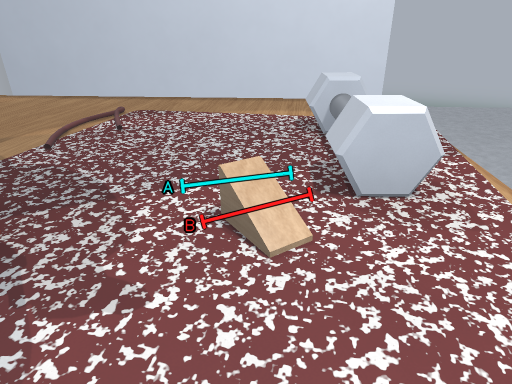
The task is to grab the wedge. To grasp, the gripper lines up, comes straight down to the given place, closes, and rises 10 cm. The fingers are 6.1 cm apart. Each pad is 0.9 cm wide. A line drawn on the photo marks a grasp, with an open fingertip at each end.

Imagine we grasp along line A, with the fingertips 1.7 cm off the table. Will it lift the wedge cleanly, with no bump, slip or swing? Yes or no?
No
